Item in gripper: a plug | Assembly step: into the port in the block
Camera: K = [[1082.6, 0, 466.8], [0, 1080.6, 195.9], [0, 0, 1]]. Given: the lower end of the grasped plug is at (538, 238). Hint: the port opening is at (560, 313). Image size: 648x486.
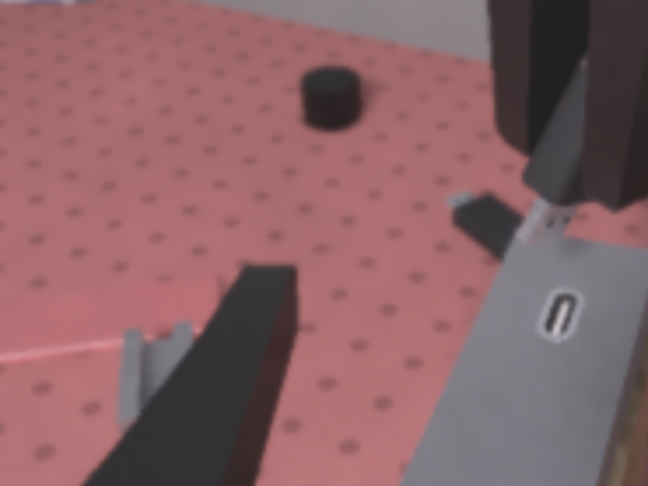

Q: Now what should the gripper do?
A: Tilt the plug's tail end 24.6 degrees left and 12.8 degrees to the near side, pivoting on its tip. Twist it 24.9 degrees counterclockwise, as seen from its tail end. Move the plug 3.2 mm right and 1.9 mm to the far side. Then push it straight in.

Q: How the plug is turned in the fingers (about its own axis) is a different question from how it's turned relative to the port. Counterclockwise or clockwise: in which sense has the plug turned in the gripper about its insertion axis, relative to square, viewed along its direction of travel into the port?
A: Counterclockwise

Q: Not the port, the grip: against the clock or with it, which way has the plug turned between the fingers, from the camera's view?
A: against

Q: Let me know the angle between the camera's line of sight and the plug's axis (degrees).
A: 68.7 degrees

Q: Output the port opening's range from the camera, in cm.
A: 14.0 cm

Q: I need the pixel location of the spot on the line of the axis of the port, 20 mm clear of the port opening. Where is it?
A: (567, 183)

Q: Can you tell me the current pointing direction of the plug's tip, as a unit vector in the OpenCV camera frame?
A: [-0.43, 0.83, 0.36]

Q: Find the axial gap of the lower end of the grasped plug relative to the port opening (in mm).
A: 13.1 mm

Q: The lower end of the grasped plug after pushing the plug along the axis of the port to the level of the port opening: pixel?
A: (535, 322)
